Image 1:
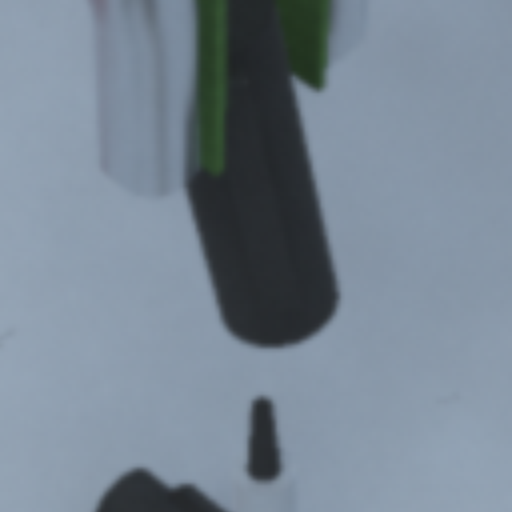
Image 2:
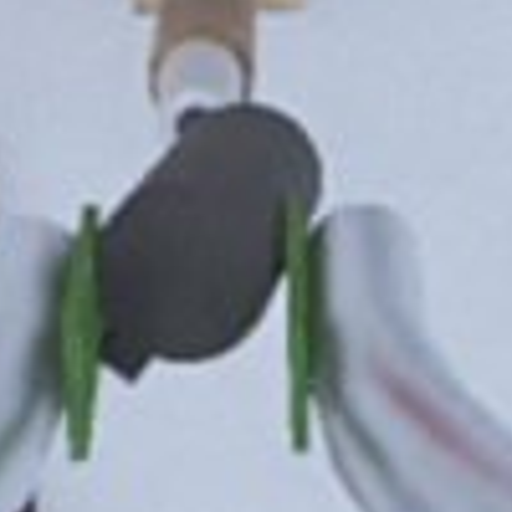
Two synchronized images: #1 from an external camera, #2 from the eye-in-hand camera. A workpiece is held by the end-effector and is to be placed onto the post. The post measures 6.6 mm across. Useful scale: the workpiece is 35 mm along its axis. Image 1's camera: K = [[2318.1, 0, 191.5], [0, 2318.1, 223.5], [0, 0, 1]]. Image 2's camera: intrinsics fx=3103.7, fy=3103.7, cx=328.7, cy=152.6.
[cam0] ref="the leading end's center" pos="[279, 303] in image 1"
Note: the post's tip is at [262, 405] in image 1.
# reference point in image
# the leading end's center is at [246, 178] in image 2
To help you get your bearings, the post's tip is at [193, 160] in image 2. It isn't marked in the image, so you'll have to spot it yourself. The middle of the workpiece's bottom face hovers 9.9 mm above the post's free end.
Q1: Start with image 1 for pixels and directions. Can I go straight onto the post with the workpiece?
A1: No. Tilt the workpiece's back end 8° to the right, pivoting on its leading end. Move the workpiece 2 mm to the left and 4 mm toward the viewer. Then push it straight on.
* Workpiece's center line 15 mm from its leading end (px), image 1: [251, 188]
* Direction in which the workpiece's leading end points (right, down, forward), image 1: [0.19, 0.67, 0.72]
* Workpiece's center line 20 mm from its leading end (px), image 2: [212, 227]
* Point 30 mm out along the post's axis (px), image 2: [181, 283]
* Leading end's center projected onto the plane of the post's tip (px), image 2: [247, 142]
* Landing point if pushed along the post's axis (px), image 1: [281, 373]
